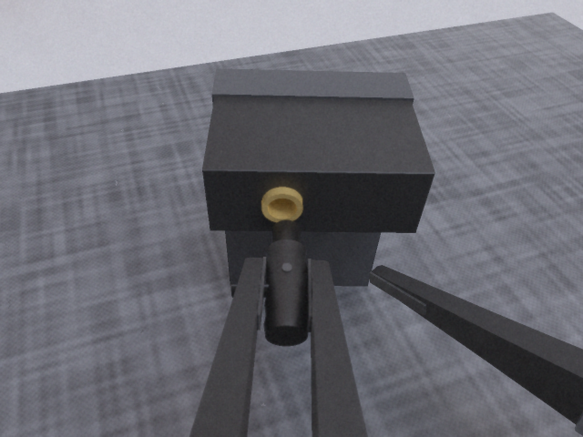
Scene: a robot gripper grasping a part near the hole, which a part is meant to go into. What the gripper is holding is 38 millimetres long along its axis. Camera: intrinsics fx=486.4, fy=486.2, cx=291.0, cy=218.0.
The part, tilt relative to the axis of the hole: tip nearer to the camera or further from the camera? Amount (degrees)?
2° nearer

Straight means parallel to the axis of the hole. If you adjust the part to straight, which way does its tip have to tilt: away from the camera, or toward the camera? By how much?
Away from the camera, 2 degrees

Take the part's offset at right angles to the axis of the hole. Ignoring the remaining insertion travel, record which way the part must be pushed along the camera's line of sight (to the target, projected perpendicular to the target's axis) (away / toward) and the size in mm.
Toward, 5 mm

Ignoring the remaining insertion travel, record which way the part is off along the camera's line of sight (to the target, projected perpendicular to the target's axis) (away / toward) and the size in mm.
Away, 5 mm
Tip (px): (286, 228)
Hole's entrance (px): (282, 208)
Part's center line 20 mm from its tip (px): (286, 280)
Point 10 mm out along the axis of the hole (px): (282, 232)
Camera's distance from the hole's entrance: 15.5 cm
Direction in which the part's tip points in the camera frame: [-0.01, -0.75, 0.67]
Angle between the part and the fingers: 17°
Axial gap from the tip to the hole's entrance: 4 mm
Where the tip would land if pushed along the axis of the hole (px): (286, 218)
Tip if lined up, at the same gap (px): (282, 218)
